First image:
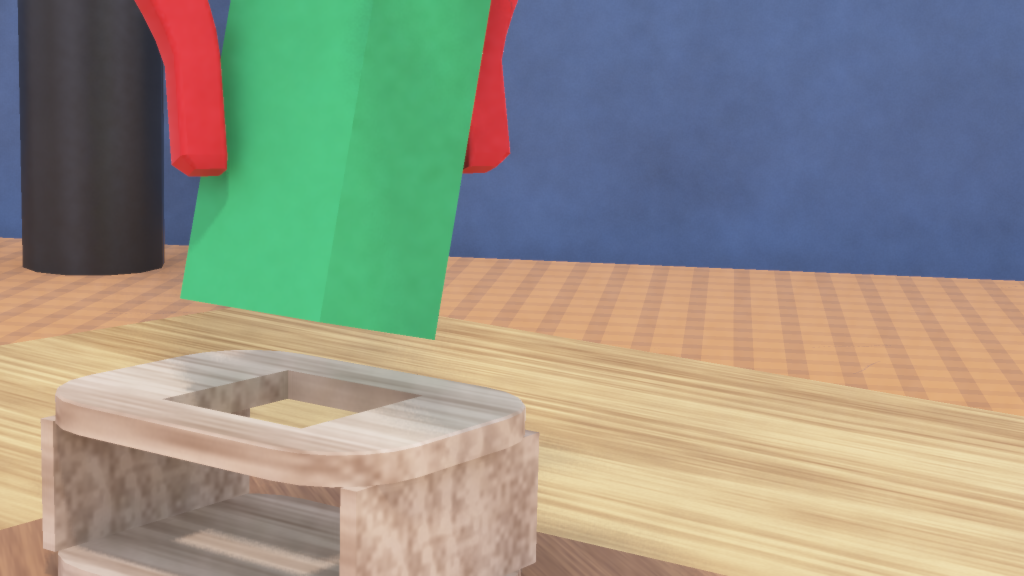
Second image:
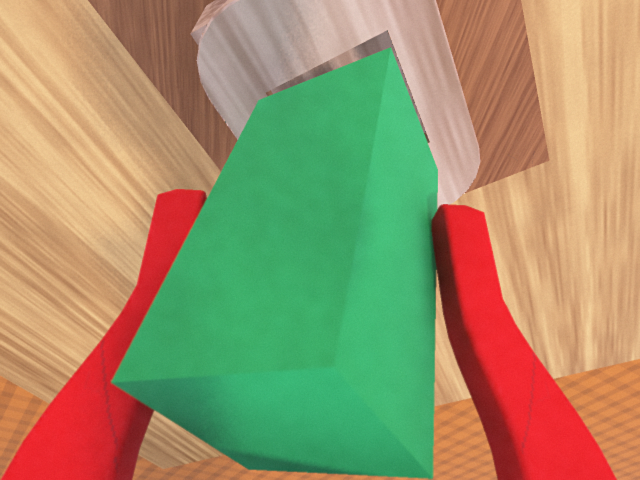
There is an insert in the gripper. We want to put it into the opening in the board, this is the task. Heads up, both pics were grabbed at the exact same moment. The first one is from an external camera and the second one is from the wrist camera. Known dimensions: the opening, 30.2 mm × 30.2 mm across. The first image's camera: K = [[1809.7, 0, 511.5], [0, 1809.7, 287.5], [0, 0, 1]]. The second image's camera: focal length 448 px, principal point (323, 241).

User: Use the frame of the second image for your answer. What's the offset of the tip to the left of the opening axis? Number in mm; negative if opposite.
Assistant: 0.9

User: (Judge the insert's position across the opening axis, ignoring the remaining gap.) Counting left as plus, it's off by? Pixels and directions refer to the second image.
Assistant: 0.9 mm

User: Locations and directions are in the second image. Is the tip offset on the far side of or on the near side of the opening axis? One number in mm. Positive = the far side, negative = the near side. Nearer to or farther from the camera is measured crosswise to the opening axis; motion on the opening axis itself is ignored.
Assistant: -3.0

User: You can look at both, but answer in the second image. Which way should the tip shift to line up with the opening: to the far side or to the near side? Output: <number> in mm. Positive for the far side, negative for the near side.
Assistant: 3.0

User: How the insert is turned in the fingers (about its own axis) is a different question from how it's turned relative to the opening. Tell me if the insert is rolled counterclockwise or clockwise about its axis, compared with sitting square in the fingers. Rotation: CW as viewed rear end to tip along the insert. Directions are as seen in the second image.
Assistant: counterclockwise

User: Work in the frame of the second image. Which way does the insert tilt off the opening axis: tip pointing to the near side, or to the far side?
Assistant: near side

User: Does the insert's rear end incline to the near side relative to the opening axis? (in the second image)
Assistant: no
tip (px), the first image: (308, 319)
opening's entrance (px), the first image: (294, 397)
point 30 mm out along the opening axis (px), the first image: (295, 216)
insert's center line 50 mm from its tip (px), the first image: (359, 17)
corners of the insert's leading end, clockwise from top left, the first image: (179, 298), (299, 317), (434, 340), (319, 322)
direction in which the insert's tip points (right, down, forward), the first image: [-0.16, 0.99, -0.03]
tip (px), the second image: (350, 135)
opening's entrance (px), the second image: (351, 118)
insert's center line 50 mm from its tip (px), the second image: (302, 337)
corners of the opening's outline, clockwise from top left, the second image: (265, 92), (387, 30), (429, 142), (323, 187)
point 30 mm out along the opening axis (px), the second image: (364, 191)
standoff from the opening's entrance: 13.4 mm
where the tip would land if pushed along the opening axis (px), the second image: (346, 108)
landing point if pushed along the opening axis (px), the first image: (308, 400)

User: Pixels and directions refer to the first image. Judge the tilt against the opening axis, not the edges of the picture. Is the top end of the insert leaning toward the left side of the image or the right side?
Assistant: Right side
